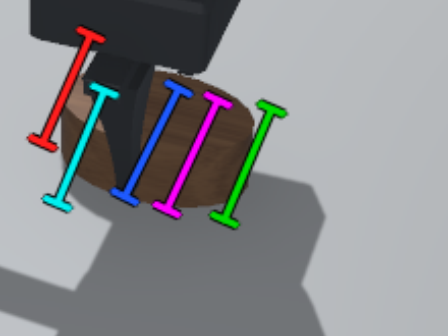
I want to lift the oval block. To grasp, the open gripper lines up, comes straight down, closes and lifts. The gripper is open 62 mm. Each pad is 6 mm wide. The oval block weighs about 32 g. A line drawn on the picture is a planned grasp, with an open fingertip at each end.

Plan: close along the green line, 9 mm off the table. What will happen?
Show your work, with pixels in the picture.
Open fingertips: (224, 219) and (271, 108)
Way in: clear.
The fingers overlap it by 16 mm from their tips.
They meet a corner or a slope.
That's too steep for friction to hold.
Answer: It slips out as the fingers close.
